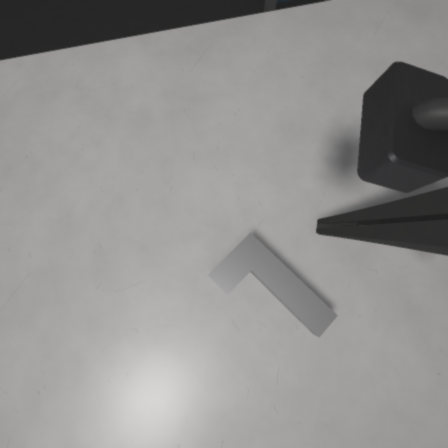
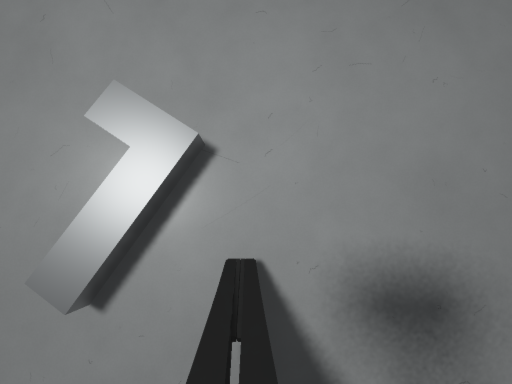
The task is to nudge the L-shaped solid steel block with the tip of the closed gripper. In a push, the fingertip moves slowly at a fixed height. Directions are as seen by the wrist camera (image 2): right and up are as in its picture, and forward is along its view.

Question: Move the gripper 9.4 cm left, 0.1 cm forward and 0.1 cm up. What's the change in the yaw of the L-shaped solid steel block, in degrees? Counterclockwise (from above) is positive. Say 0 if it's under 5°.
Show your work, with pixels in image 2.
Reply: The push goes from (241, 260) to (71, 258).
In image 2, it goes mostly left.
The center of mass is at (125, 185). Projected to the push's height, it's at (129, 186).
The push's line passes below the center of mass.
Pushing left, below the center of mass, turns it clockwise.
Answer: -20

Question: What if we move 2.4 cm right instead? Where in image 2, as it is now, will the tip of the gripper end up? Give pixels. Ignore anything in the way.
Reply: (285, 260)
